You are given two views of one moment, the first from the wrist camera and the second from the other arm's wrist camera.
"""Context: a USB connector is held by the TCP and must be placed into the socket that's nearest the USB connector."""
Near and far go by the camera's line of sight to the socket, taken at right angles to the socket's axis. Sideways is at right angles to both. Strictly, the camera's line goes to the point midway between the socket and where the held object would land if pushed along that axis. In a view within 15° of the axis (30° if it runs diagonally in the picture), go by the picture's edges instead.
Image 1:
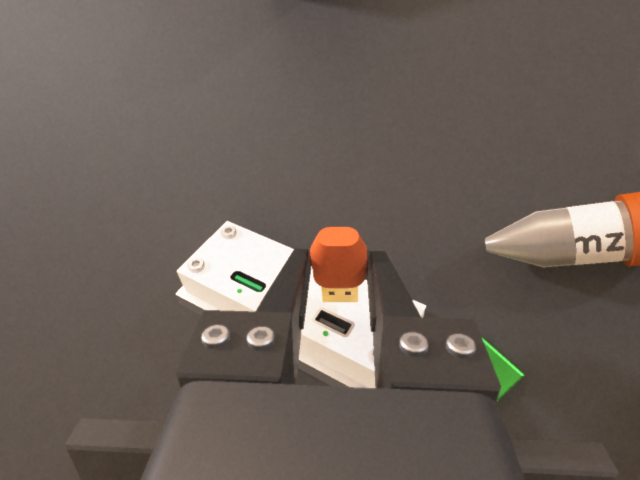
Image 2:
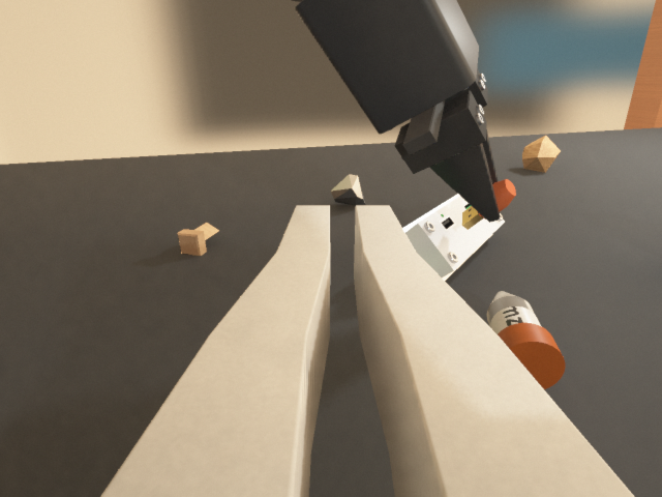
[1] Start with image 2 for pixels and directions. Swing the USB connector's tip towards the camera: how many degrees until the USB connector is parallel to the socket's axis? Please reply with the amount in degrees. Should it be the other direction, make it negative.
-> -1
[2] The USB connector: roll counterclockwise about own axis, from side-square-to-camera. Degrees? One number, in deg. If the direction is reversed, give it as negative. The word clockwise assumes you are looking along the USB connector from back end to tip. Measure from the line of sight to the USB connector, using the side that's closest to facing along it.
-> 29
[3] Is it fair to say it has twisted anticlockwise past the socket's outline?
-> Yes
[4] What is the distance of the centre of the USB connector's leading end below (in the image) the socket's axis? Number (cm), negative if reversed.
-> 0.47
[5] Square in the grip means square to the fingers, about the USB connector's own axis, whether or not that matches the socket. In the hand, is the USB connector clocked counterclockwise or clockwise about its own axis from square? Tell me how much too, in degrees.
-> counterclockwise, 1°
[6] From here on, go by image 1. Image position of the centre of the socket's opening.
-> [333, 322]
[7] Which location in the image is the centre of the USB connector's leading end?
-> [340, 297]
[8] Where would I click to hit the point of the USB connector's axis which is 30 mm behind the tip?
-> [338, 237]
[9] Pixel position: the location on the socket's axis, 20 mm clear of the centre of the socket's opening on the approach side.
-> [332, 287]
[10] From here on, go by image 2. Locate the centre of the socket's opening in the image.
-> [447, 223]
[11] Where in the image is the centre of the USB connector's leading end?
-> [464, 221]
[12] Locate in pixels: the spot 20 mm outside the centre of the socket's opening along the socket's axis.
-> [475, 203]
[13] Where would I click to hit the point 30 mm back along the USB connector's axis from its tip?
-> [509, 187]
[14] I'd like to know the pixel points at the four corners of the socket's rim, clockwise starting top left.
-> [440, 222], [449, 216], [454, 223], [446, 229]
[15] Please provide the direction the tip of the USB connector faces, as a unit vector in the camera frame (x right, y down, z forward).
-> [-0.54, 0.52, 0.66]
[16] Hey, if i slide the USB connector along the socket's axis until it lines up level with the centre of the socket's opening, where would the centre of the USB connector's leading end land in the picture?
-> [452, 229]
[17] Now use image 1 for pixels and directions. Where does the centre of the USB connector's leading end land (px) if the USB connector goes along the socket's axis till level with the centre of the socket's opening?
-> [340, 312]
